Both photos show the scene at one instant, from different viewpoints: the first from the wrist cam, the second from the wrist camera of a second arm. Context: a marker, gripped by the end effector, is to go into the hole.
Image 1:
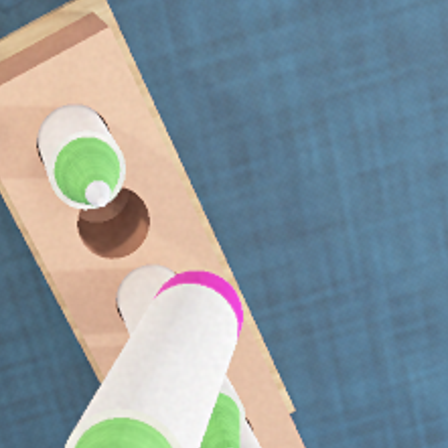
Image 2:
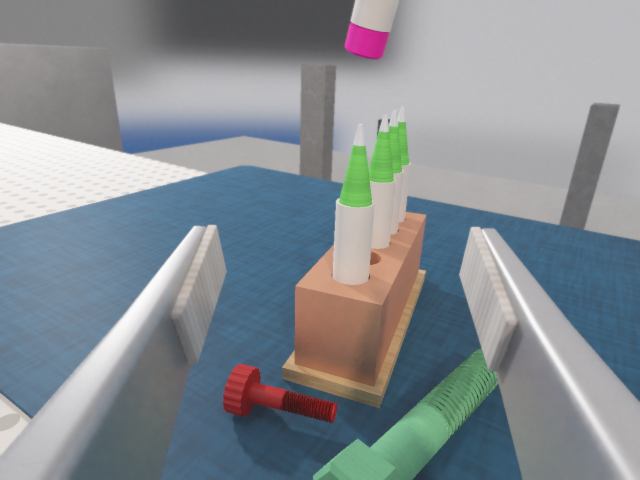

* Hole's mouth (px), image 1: (113, 223)
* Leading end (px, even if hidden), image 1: (197, 314)
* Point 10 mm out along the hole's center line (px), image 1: (118, 232)
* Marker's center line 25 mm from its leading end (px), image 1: (177, 356)
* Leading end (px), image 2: (363, 53)
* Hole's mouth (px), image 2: (363, 257)
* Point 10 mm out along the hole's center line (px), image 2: (365, 238)
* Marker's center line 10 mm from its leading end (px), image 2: (370, 27)
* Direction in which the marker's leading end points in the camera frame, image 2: [-0.21, 0.79, 0.57]
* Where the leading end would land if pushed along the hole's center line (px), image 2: (350, 256)
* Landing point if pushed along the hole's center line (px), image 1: (135, 204)

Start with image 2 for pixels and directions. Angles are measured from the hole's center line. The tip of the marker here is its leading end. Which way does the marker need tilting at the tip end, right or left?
Right

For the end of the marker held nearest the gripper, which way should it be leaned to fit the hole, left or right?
left

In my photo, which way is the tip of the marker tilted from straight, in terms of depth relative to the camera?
Away from the camera

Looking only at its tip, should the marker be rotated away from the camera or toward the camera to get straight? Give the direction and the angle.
Toward the camera, 12°
